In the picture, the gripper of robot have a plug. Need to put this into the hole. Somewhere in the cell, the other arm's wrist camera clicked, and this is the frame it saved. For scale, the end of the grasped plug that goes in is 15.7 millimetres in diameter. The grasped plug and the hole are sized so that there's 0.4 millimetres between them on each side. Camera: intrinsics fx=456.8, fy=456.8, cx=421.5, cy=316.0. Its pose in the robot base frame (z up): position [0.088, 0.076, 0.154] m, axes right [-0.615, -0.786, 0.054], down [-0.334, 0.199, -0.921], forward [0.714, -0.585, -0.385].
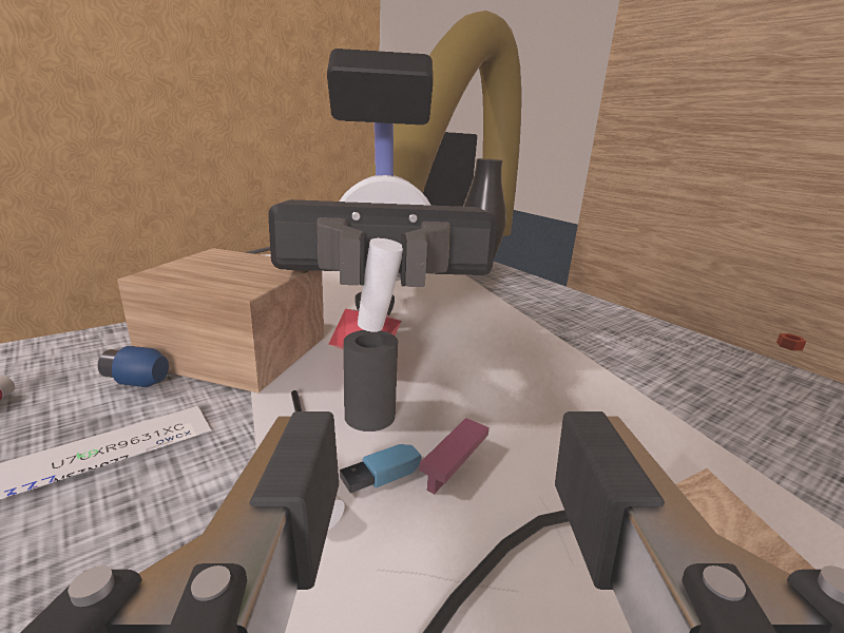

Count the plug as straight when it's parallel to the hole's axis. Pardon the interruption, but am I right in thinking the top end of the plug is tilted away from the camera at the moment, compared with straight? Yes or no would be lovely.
No
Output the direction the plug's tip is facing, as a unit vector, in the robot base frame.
[0.17, 0.10, -0.98]
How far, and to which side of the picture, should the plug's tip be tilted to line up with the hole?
10° to the right
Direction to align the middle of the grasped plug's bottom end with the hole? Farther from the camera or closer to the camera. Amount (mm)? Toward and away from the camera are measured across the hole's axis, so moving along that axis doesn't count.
1.0 mm closer
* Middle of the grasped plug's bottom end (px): [370, 325]
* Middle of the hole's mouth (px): [370, 340]
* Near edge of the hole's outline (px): [370, 347]
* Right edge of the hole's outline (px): [386, 340]
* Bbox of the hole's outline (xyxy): [355, 334, 386, 347]
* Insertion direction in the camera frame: [-0.05, 0.92, 0.39]
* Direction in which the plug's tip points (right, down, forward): [-0.23, 0.87, 0.44]
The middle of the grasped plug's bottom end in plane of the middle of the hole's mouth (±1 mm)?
No
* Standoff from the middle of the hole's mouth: 8.7 mm
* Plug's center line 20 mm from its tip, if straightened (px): [370, 289]
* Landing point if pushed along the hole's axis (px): [370, 340]
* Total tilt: 11 deg
